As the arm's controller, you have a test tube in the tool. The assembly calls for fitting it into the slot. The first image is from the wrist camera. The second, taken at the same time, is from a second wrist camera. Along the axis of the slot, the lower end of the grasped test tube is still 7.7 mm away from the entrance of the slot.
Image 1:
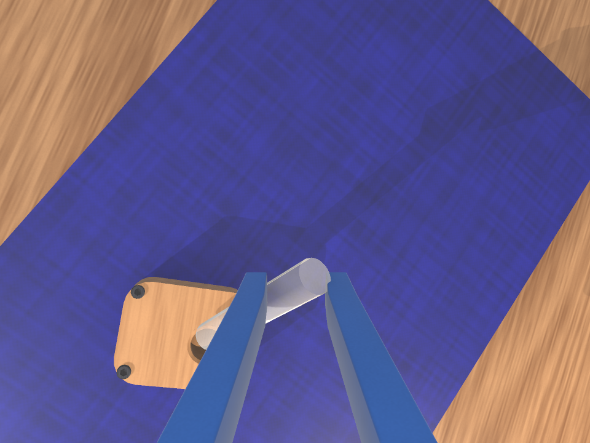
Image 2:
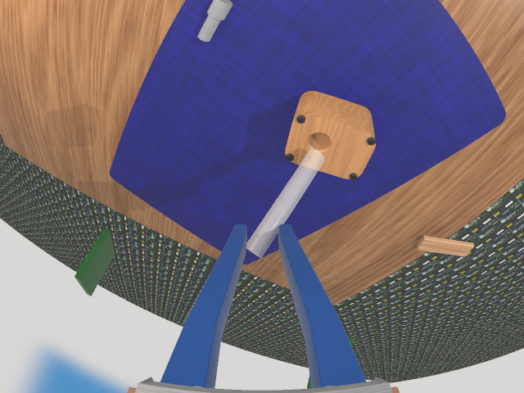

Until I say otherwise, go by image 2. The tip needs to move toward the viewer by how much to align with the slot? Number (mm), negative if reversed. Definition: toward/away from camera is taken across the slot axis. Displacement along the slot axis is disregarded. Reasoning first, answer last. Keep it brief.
Tip at (317, 154), slot at (319, 142)
Gap along the axis ≈ 7.7 mm
Pushed straight in, it lands at (318, 148)
Its miss has a component of 6.0 px away from the viewer
Scale that way ≈ 1.07 px/mm
Offset = 6.0 / 1.07 = 5.6 mm
Answer: +5.6

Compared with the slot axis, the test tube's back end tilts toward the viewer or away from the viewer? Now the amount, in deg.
Away, 23 deg

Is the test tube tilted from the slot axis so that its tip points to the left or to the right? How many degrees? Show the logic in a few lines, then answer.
Tip at (317, 154)
50 mm back along its center line: (282, 208)
If it were straight, that would be at (309, 202)
The difference has a component of 27.2 px to the left
At about 1.53 px/mm, that's 27.2 / 1.53 = 17.8 mm
Its back end leans asin(17.8 / 50) = 21° that way, so its tip points to the right
Answer: Right, 21 deg
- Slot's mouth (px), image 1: (207, 345)
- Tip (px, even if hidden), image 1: (208, 336)
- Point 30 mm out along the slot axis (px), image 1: (212, 358)
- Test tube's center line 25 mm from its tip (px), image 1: (233, 322)
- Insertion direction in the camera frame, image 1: [-0.24, 0.05, 0.97]
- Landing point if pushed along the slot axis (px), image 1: (207, 333)

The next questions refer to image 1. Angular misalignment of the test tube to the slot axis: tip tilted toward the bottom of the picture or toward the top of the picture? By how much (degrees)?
Down, 22 deg

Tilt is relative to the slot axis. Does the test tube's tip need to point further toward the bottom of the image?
No
